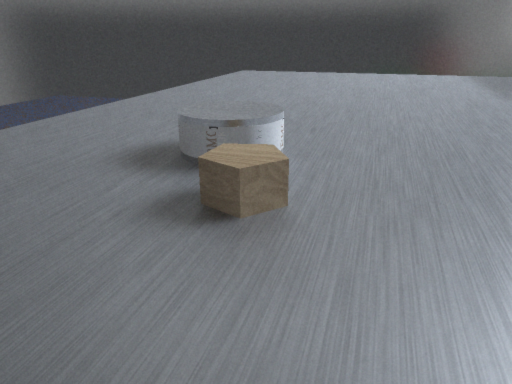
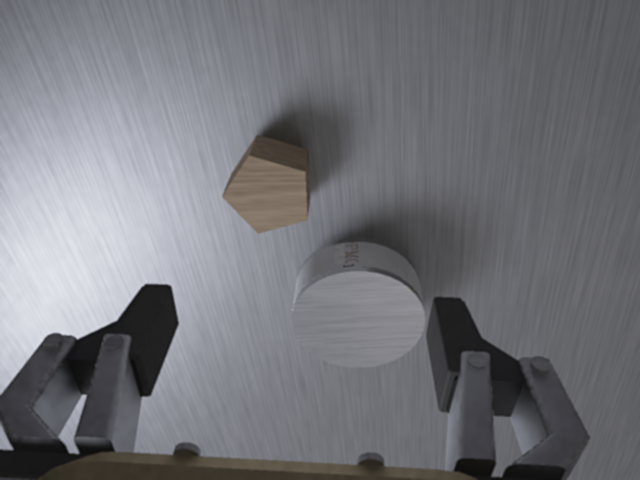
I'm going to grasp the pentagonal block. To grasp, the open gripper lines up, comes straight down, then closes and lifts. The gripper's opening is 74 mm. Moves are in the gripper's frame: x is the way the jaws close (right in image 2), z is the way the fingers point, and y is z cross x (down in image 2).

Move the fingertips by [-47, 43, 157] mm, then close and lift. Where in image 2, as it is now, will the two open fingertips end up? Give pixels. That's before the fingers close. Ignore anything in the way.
[182, 176] and [304, 181]

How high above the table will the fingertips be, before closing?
2 mm

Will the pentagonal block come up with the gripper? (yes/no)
no

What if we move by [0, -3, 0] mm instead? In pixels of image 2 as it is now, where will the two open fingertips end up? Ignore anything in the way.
[174, 296] and [430, 308]

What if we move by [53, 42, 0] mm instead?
[349, 404] and [569, 415]

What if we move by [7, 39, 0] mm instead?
[213, 390] and [432, 401]

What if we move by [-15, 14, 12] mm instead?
[145, 309] and [370, 320]
